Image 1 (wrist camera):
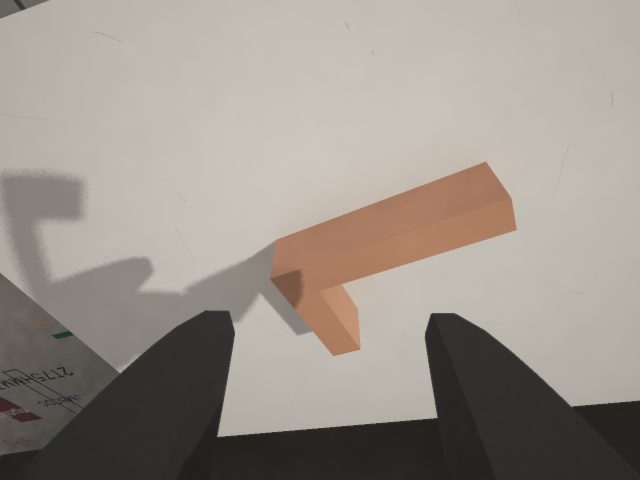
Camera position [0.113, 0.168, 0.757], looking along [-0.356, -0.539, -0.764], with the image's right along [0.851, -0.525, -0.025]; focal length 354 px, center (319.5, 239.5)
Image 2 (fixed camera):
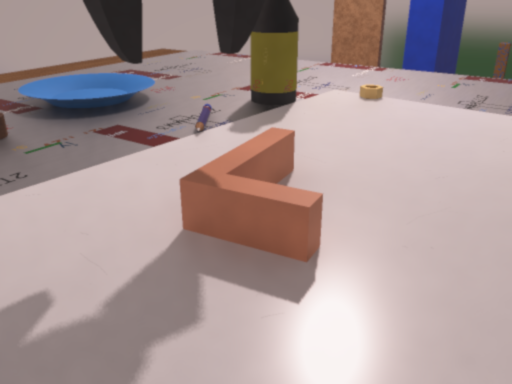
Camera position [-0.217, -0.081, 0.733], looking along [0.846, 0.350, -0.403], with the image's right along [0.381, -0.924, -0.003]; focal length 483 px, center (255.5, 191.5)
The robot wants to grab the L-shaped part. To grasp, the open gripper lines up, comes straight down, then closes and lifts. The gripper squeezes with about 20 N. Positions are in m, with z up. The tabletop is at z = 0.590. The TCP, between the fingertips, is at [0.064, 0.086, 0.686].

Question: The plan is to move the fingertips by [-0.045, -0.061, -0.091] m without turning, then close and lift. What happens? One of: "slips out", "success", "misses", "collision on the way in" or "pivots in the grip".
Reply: success

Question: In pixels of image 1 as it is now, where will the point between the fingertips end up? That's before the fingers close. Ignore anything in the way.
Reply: [318, 279]

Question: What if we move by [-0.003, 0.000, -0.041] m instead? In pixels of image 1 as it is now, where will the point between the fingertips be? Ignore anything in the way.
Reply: [323, 243]

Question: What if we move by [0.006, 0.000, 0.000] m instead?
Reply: [345, 316]
